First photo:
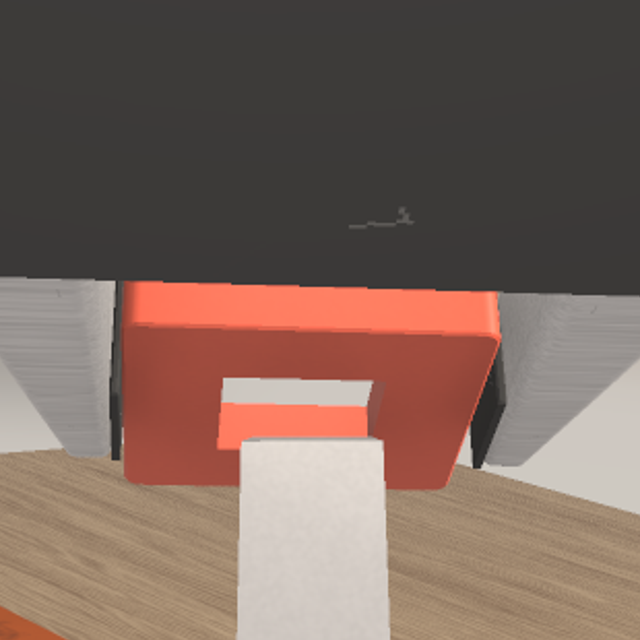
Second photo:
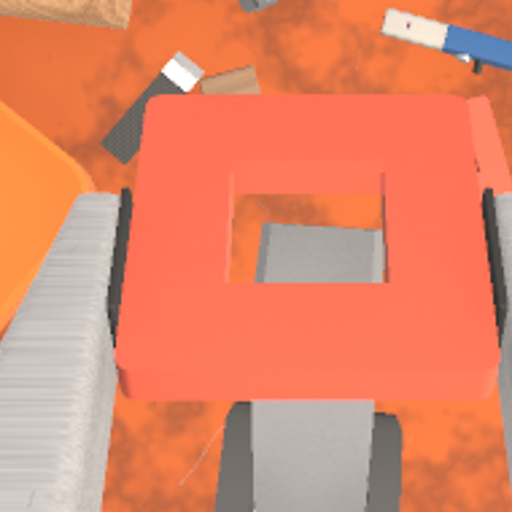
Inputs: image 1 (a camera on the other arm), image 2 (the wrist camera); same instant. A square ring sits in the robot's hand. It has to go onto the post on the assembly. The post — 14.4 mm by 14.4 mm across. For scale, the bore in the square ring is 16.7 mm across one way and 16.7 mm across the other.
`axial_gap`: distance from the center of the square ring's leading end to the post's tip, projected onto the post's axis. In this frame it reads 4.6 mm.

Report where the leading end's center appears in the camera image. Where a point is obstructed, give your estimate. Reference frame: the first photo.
(299, 416)

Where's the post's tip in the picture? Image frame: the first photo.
(311, 463)

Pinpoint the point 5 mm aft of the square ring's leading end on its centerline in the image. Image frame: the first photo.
(298, 374)

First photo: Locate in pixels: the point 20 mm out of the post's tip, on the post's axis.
(310, 303)

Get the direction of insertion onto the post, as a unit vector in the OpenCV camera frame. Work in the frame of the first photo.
[0.01, 0.80, -0.59]

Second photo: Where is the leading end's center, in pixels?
(307, 251)

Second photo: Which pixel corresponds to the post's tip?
(319, 267)

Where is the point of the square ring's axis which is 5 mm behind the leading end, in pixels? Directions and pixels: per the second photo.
(307, 222)

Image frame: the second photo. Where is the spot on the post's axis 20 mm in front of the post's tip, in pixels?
(323, 140)

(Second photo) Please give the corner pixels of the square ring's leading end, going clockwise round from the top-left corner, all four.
(151, 127), (463, 127), (496, 402), (118, 402)

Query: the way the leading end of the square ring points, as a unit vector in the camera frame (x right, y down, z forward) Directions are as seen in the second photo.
[0.00, 0.71, 0.70]

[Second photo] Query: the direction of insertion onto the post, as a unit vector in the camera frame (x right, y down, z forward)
[-0.01, 0.74, 0.67]

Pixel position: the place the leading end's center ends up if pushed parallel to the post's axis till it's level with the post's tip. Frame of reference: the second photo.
(306, 279)

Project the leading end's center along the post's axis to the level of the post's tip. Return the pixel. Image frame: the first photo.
(299, 455)

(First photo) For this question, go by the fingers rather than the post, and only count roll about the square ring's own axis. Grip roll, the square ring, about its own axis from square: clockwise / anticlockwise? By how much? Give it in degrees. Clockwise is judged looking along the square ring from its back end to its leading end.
0.0 deg

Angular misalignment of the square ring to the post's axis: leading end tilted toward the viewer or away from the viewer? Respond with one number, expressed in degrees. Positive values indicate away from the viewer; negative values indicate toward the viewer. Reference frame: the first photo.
2.5

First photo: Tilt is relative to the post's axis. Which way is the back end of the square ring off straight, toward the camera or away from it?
Toward the camera, by 2.5°.

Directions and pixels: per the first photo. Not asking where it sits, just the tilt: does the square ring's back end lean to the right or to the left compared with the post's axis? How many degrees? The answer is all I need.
0.6 deg left

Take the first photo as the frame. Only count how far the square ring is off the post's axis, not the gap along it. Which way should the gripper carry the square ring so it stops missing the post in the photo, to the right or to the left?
It should carry it to the right.

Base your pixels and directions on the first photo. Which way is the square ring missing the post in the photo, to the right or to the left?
It's missing it to the left.

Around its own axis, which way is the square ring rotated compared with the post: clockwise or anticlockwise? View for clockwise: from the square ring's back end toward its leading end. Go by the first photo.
anticlockwise

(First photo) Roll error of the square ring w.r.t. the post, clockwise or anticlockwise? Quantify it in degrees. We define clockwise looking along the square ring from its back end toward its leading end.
4.4 deg anticlockwise

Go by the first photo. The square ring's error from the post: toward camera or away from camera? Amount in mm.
Toward camera, 1.9 mm.

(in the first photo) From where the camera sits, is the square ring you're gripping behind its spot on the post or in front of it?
In front

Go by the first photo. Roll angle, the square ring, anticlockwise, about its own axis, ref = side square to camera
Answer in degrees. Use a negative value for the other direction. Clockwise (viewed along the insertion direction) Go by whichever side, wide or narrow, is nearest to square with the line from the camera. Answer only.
4.8
